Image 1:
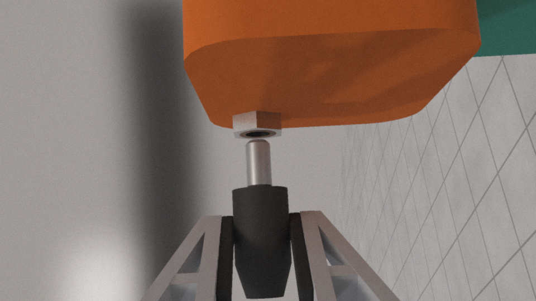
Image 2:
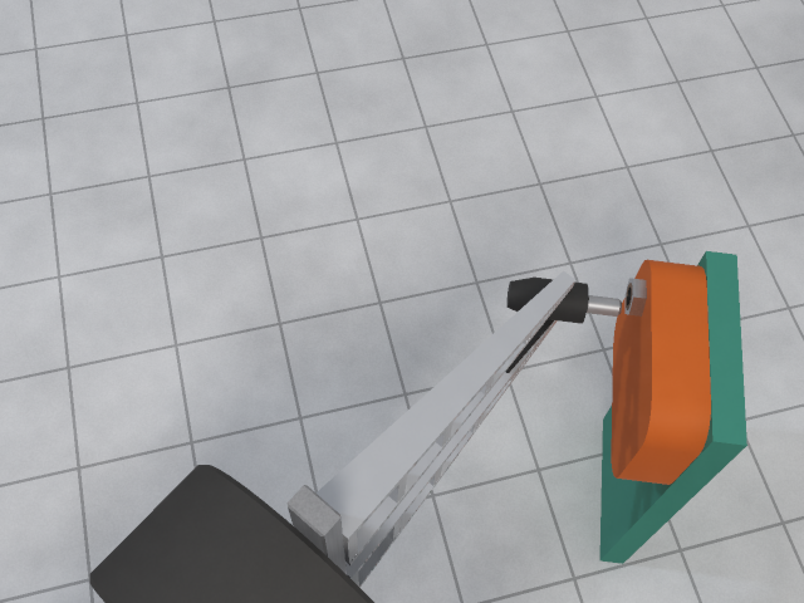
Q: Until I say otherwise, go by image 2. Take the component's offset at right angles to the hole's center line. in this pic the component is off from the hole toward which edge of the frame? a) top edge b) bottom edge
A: b
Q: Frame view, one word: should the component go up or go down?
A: up
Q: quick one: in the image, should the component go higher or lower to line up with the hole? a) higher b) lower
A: a
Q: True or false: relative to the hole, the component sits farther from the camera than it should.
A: False
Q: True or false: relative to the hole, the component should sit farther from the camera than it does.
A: True
